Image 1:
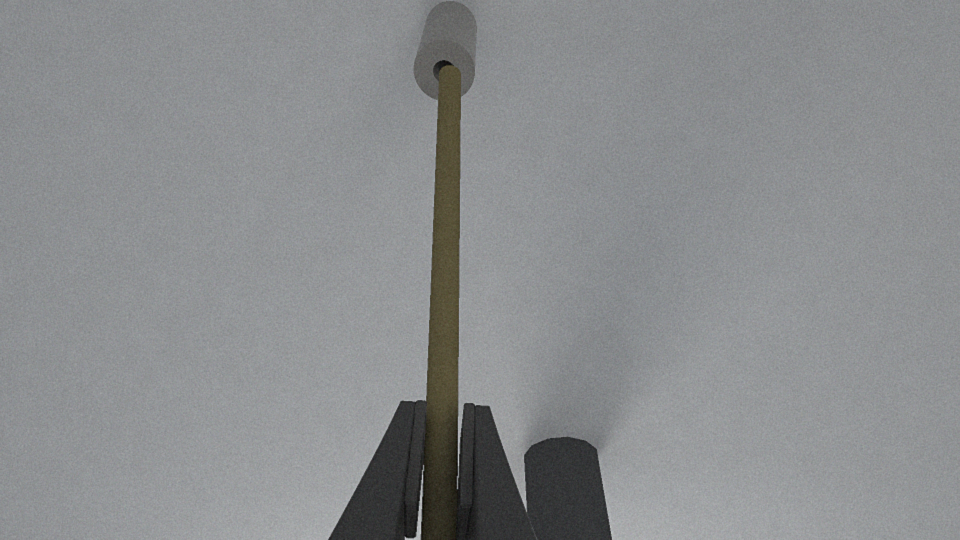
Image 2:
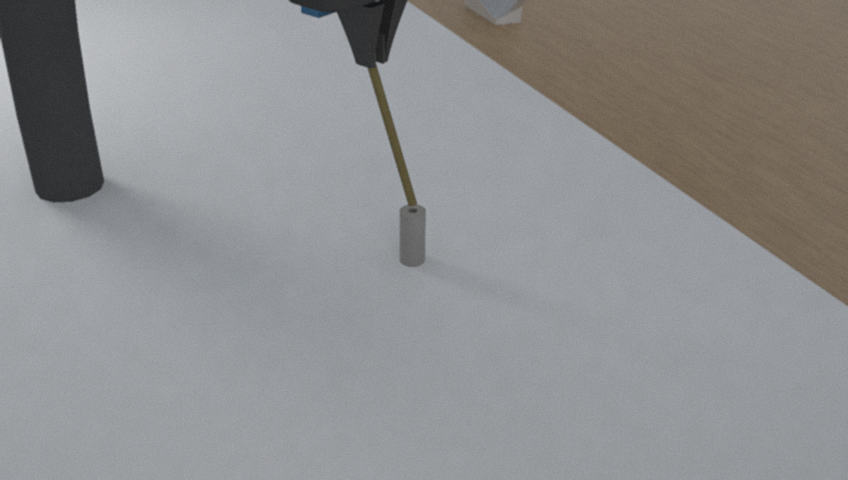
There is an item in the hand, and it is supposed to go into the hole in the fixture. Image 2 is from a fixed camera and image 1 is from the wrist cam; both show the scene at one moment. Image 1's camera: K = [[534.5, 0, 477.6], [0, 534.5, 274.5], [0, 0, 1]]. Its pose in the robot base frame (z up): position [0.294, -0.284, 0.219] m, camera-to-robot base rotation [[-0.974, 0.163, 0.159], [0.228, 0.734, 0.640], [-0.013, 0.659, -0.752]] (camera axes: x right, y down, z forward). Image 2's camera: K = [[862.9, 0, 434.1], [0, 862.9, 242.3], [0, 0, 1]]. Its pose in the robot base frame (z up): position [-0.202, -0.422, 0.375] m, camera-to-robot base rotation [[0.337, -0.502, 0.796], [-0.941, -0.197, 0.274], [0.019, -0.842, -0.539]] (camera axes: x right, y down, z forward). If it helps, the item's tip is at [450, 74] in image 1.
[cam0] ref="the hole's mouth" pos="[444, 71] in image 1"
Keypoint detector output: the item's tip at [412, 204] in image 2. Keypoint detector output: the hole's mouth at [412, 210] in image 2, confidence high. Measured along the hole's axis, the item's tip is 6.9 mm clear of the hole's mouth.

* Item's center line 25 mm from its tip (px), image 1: [448, 132]
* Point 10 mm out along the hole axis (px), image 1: [442, 83]
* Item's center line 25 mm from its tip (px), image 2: [403, 173]
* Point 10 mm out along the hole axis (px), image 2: [412, 199]
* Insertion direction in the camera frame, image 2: [-0.02, 0.84, 0.54]
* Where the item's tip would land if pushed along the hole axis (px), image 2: [412, 212]
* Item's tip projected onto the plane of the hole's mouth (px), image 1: [451, 66]
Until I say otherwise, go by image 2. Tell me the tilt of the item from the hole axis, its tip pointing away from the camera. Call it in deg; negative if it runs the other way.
-9
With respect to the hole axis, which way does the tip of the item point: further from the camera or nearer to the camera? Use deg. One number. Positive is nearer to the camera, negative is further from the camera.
9
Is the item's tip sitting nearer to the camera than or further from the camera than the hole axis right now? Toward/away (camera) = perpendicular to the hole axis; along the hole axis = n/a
Nearer
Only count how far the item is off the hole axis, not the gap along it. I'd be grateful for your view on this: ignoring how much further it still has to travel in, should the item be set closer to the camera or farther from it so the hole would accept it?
farther
